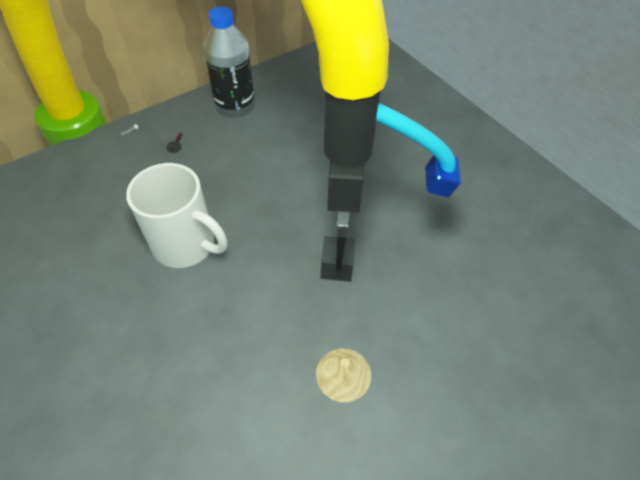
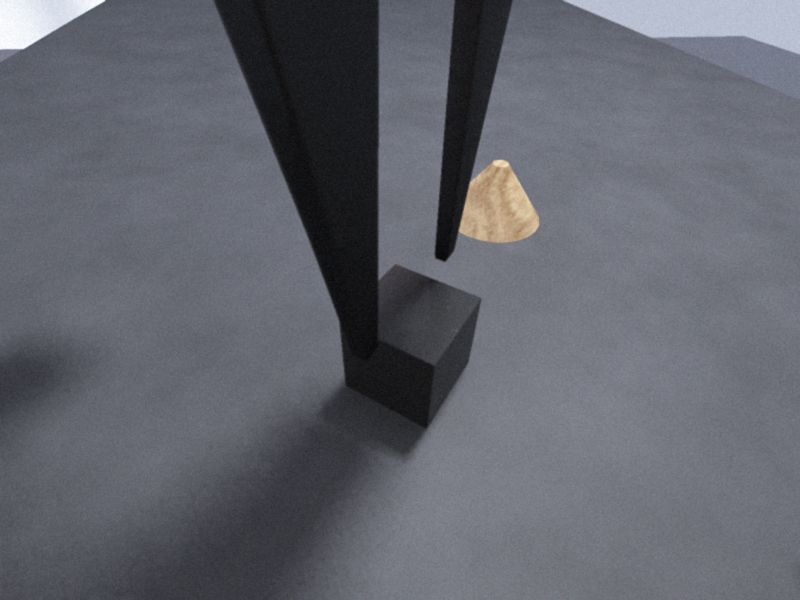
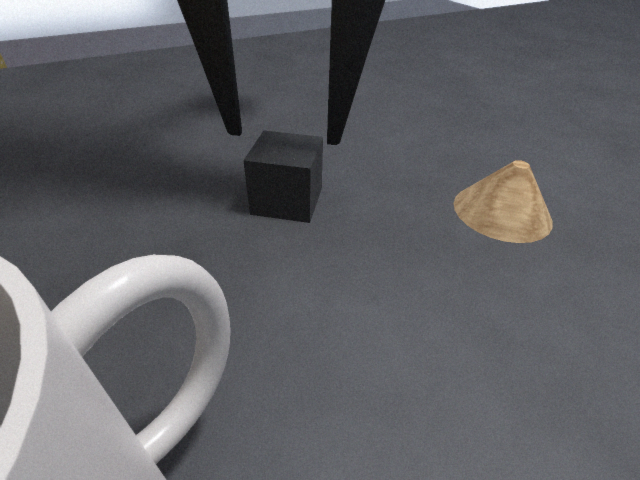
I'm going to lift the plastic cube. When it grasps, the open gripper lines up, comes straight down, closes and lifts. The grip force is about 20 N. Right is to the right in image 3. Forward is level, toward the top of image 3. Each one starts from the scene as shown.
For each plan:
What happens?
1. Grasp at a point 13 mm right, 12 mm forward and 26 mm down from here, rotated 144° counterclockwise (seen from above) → It slips out as the fingers close.
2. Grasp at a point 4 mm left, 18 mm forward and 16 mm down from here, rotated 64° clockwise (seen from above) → A finger hits the plastic cube on the way in.
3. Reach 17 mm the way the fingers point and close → It's held firmly, and lifts cleanly.
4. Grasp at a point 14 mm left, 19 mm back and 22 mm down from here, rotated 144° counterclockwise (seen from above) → A finger catches its edge, and pushes it aside.
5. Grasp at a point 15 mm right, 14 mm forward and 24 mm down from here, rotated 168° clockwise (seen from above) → A finger hits the plastic cube on the way in.
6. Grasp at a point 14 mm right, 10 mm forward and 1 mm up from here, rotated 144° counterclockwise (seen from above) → The fingers miss it, and close on air.
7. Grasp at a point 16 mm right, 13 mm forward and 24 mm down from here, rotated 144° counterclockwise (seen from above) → A finger catches its edge, and pushes it aside.
